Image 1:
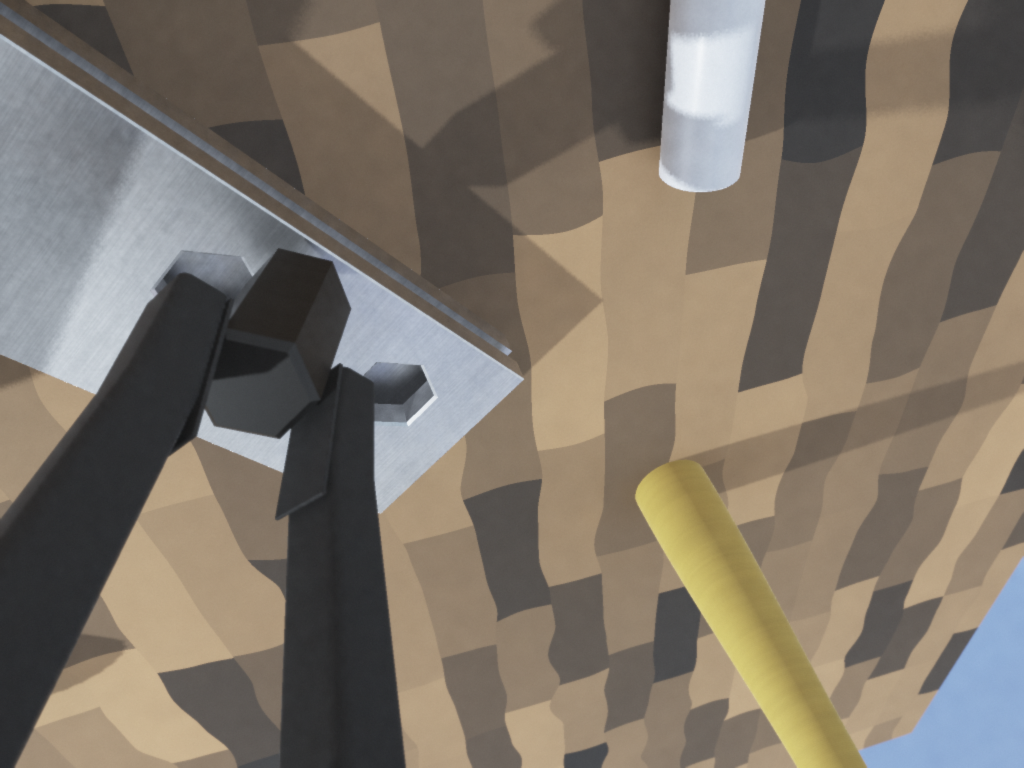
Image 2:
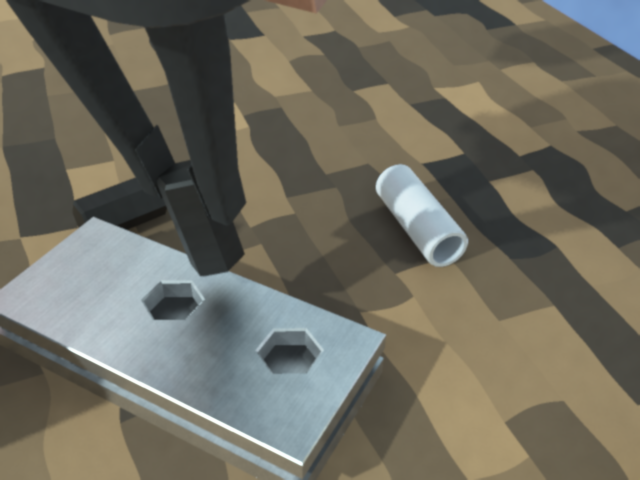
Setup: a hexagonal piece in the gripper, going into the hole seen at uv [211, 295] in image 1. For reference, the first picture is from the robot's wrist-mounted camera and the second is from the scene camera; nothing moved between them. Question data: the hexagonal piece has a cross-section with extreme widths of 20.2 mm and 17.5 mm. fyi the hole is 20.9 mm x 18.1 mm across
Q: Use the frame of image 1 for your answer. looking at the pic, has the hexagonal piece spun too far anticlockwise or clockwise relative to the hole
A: clockwise
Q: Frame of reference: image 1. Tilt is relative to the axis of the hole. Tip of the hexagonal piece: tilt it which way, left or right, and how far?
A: 14° to the left
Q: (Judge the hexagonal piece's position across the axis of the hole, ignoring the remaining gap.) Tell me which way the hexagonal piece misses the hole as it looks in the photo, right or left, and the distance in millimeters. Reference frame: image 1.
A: Right, 16.7 millimeters
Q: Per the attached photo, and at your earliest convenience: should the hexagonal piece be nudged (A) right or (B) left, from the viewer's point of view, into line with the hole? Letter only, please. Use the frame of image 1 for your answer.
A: B
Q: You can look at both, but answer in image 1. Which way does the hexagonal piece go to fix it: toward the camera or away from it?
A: Away from the camera, 7.5 mm.
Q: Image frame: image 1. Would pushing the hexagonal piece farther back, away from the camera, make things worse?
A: No
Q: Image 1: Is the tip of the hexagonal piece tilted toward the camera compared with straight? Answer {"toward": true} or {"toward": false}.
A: {"toward": false}
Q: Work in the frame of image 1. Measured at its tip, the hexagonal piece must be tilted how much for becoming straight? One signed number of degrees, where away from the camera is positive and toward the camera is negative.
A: -8°
